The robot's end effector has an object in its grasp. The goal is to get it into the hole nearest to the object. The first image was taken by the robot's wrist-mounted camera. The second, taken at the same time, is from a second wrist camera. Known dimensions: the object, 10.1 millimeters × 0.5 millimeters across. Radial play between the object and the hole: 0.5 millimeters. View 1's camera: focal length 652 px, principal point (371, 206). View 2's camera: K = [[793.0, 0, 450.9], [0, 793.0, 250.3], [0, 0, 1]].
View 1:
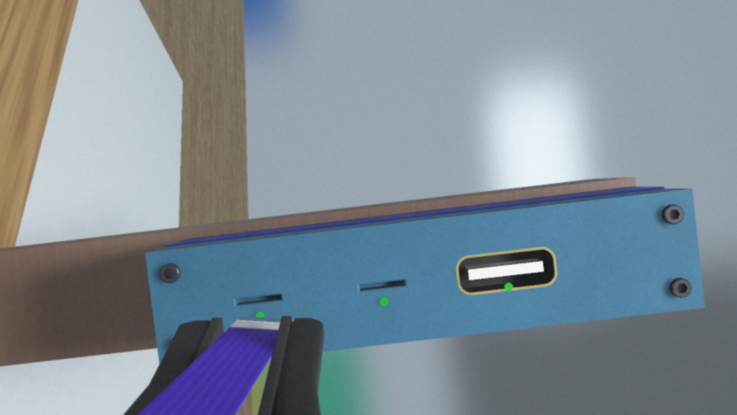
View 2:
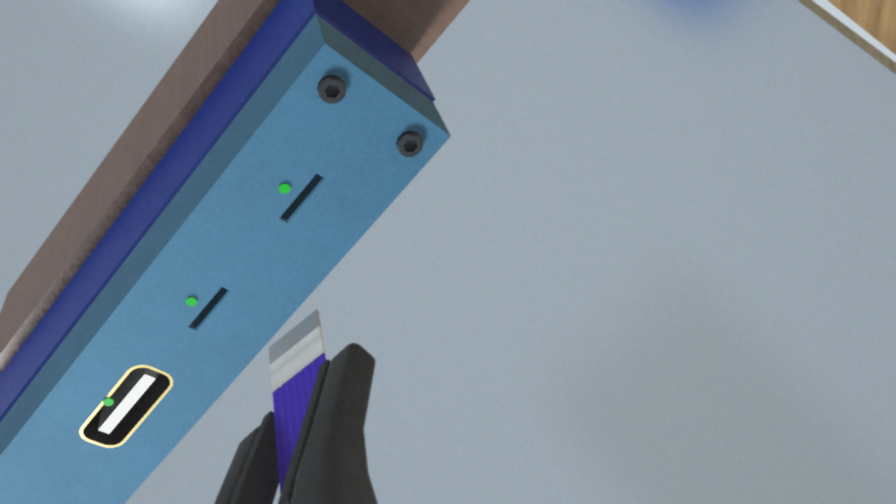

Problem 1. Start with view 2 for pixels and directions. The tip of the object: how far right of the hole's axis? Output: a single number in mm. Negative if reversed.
-4
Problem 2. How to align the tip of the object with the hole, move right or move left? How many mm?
Right, 4 mm
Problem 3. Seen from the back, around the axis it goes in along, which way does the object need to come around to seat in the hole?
Counterclockwise
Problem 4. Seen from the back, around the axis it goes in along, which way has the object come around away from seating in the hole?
Clockwise
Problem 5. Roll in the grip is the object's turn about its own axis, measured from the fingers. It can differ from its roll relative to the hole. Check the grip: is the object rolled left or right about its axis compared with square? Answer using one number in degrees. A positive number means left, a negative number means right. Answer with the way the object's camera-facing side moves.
-5
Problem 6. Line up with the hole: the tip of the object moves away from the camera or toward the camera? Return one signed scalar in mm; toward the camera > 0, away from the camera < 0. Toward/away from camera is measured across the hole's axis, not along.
6
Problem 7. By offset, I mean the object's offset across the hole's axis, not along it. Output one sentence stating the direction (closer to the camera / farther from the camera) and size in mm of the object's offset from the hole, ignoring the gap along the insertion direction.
The object is 6 mm farther from the camera.
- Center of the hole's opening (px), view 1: (258, 299)
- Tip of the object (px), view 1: (267, 318)
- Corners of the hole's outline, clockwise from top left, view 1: (235, 299), (280, 294), (281, 300), (235, 305)
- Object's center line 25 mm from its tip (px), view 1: (240, 350)
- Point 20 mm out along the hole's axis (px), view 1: (241, 316)
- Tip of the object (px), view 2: (293, 329)
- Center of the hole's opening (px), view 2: (301, 198)
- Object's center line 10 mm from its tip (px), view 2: (298, 373)
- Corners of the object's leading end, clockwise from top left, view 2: (268, 347), (316, 309), (318, 311), (270, 349)
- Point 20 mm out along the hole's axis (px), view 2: (312, 260)
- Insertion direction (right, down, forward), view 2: [-0.23, -0.56, 0.79]
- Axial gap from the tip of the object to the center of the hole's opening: 29 mm
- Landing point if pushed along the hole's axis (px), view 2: (281, 227)
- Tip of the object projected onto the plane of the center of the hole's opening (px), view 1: (287, 294)
